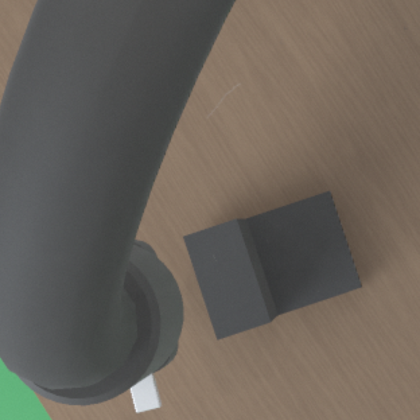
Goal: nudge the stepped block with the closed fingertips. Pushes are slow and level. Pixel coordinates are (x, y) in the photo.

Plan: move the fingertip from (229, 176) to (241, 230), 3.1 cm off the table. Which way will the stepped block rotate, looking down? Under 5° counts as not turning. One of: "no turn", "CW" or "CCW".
no turn
